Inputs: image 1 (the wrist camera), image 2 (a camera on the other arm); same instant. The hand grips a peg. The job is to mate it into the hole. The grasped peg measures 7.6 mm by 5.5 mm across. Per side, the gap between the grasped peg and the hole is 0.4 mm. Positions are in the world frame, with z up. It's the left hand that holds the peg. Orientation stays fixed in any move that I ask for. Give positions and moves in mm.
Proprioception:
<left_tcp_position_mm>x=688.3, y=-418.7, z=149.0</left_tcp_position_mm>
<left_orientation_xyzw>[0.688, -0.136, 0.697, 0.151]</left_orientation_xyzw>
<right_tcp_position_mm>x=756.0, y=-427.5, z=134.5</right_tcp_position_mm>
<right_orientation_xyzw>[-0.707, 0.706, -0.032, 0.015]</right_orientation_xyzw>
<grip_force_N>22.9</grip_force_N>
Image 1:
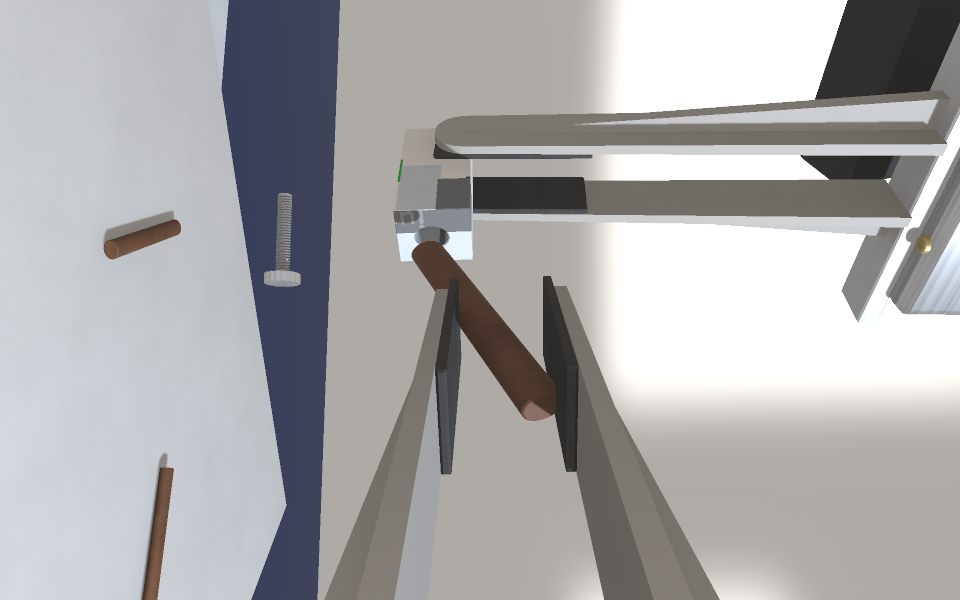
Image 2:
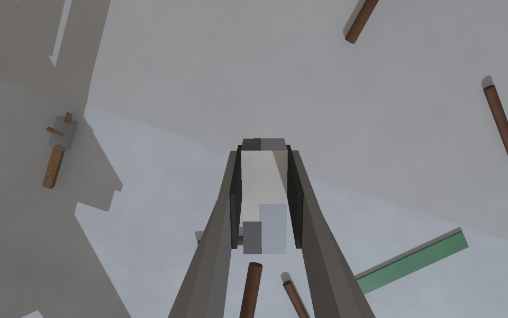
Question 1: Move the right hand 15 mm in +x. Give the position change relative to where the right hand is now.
x=15.0, y=0.0, z=0.0
